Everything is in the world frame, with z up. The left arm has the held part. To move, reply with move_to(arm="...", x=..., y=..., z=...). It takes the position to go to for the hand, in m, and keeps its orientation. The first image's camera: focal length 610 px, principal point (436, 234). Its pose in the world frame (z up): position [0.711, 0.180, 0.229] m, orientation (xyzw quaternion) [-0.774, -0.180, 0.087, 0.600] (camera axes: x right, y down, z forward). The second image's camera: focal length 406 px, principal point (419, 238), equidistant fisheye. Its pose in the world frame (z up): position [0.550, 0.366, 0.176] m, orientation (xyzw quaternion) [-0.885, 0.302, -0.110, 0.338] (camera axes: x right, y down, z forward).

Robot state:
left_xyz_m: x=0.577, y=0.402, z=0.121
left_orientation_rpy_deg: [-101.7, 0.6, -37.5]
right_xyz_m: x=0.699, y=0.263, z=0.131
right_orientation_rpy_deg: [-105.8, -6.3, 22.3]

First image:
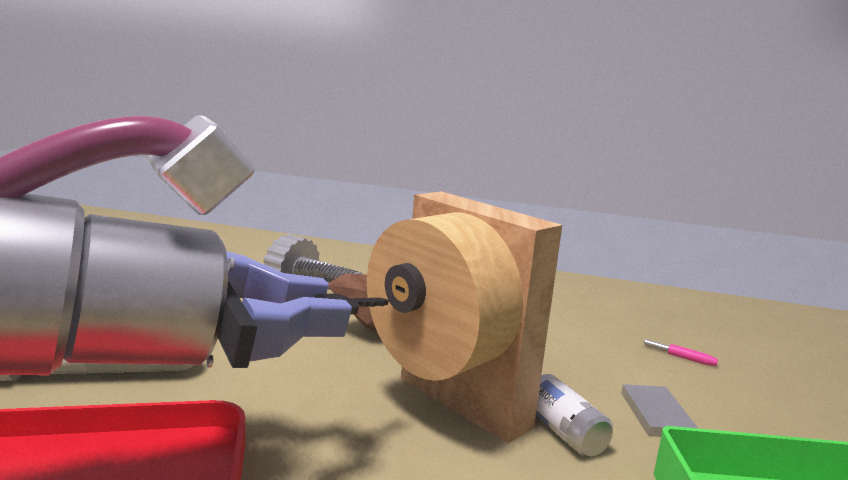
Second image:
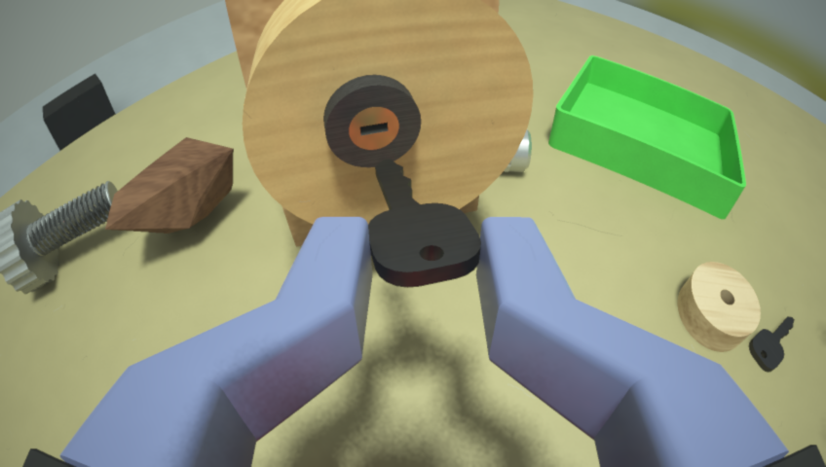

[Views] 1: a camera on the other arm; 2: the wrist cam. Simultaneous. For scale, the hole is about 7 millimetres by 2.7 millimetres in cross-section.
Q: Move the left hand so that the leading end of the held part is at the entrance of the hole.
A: move_to(arm="left", x=0.580, y=0.411, z=0.125)

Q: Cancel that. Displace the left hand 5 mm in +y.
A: move_to(arm="left", x=0.577, y=0.407, z=0.121)
